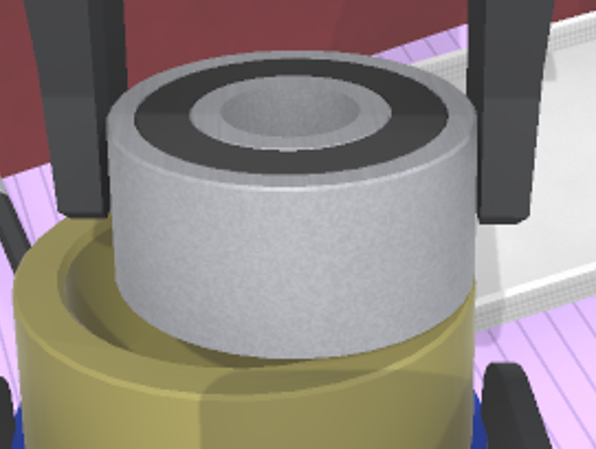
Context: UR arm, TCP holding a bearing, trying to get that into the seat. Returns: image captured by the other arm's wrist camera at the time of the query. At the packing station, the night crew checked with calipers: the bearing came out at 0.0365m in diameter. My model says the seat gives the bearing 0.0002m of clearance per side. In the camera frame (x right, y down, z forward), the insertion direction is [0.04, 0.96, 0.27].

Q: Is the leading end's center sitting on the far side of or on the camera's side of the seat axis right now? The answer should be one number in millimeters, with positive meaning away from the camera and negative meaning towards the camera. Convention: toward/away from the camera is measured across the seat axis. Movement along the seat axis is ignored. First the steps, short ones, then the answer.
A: Leading end at [293, 261], seat at [242, 265]
Gap along the axis ≈ 1.1 mm
Pushed straight in, it lands at [293, 270]
Its miss has a component of 6.5 px towards the camera
Scale that way ≈ 4.69 px/mm
Offset = 6.5 / 4.69 = 1.4 mm
Answer: -1.4

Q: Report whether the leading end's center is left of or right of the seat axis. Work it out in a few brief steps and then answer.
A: Leading end at [293, 261], seat at [242, 265]
Gap along the axis ≈ 1.1 mm
Pushed straight in, it lands at [293, 270]
Its miss has a component of 51.0 px right
Scale that way ≈ 9.68 px/mm
Offset = 51.0 / 9.68 = 5.3 mm
Answer: right

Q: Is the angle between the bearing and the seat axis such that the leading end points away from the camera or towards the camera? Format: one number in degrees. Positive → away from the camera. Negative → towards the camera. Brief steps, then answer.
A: If it were straight, the bearing would be seen about 62° from end-on
It's seen about 62° from end-on
Its tail end leans 62 - 62 = 0°
Answer: 0
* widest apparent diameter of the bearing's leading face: 358 px
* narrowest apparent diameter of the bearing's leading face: 172 px
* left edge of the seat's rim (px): [66, 268]
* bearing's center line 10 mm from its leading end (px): [291, 171]
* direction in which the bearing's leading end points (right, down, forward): [0.04, 0.96, 0.27]
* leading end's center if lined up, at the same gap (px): [241, 255]
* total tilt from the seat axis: 0°
